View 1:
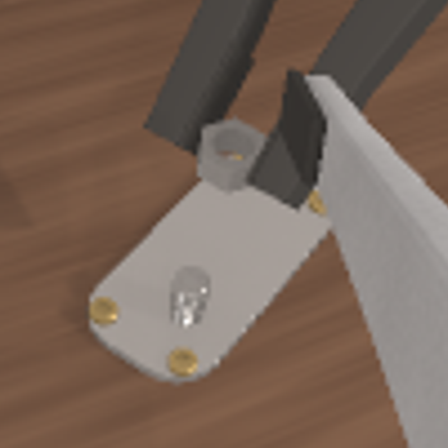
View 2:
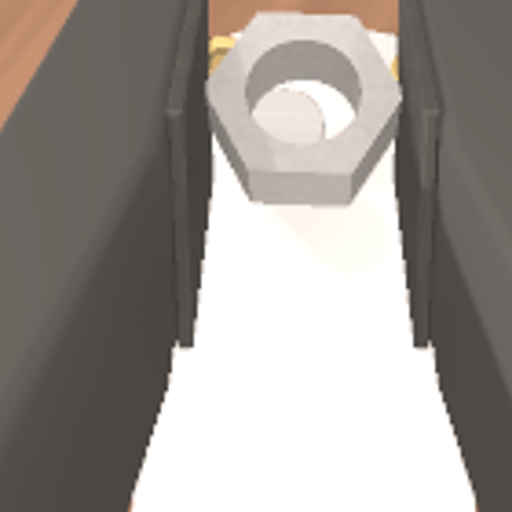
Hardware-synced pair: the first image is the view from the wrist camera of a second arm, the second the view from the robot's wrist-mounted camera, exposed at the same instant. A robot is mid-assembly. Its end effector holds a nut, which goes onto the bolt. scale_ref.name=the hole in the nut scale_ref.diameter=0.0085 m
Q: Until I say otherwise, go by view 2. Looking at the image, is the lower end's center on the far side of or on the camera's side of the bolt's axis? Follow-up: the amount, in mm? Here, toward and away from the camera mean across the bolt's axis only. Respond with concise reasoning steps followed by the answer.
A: View 2: lower end at x=303, y=129, bolt at x=284, y=123
View 1: lower end at x=228, y=167, bolt at x=192, y=279
Let g be the gap along the axis, d the offset away from view 2's camera, and s the offset to the right in view 2
s ≈ 1.6 mm
In view 2 it looks -0.5 mm out along the axis: 0.41 g + 0.91 d - 0.01 s = -0.5
In view 1 it looks 23.6 mm out along the axis: 0.61 g - 0.72 d + 0.35 s = 23.6
Solving: g = 24.2 mm, d = -11.5 mm
=> camera's side, 11.5 mm
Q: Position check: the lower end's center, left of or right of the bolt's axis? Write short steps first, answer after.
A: Lower end at x=303, y=129, bolt at x=284, y=123
Gap along the axis ≈ 24.4 mm
Pushed straight on, it lands at x=298, y=236
Its miss has a component of 17.1 px right
Scale that way ≈ 10.56 px/mm
Offset = 17.1 / 10.56 = 1.6 mm
=> right
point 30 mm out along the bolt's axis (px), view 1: x=207, y=186
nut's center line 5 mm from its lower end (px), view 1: x=232, y=150
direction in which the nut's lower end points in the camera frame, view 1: [-0.02, 0.66, 0.75]
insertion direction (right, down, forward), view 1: [-0.01, 0.67, 0.74]
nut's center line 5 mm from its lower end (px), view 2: x=303, y=101
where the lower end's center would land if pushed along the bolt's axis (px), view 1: x=215, y=242
